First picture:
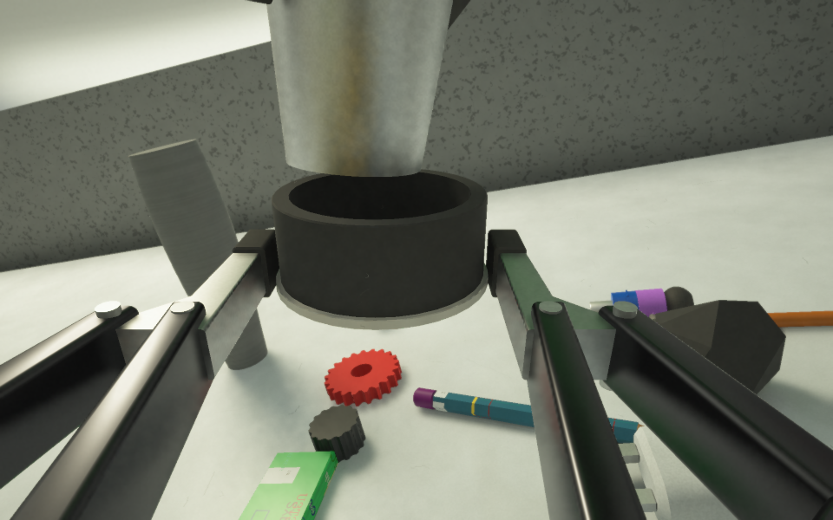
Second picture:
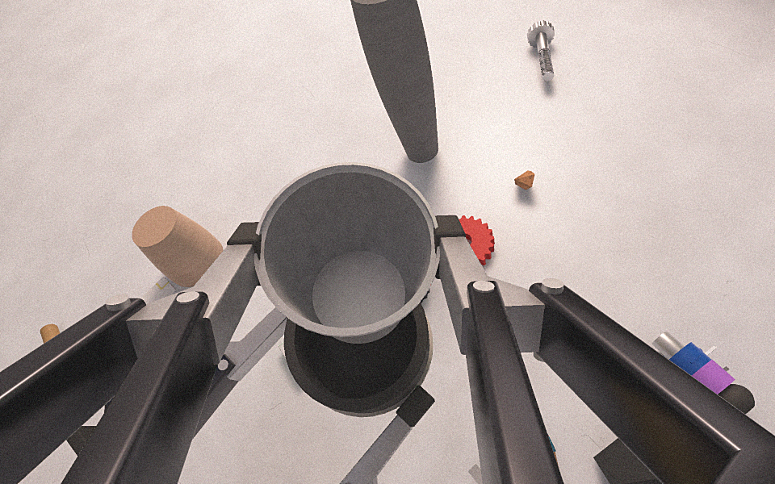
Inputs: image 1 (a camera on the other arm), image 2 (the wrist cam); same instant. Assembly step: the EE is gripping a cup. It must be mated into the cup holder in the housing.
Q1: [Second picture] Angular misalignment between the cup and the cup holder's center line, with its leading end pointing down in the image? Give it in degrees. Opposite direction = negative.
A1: 0
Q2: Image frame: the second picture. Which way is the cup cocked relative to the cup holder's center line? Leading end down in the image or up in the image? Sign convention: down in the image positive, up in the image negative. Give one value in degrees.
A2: 0
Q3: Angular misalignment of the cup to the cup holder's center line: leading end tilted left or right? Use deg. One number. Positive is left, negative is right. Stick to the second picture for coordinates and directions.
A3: 6
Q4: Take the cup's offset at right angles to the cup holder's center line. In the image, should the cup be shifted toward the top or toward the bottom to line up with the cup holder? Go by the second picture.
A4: Toward the bottom
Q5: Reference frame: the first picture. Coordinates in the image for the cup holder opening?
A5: [380, 190]
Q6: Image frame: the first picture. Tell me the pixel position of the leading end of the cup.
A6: [354, 164]
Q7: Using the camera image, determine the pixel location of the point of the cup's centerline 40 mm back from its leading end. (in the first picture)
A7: [359, 14]
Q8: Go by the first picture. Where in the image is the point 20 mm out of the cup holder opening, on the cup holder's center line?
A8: [378, 116]
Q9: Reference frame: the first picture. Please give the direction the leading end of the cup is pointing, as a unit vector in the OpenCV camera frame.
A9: [-0.08, 0.94, 0.34]
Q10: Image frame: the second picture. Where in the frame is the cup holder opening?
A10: [354, 333]
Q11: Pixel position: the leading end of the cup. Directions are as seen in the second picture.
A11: [359, 294]
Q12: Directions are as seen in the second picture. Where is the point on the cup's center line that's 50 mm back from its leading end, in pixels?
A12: [349, 250]
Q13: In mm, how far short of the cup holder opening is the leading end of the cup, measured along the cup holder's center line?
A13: 4.6 mm
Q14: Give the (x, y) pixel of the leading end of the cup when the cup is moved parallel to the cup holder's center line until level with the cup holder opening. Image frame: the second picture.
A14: [360, 297]
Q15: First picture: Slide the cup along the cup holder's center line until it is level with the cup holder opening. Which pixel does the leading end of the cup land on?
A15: [355, 179]
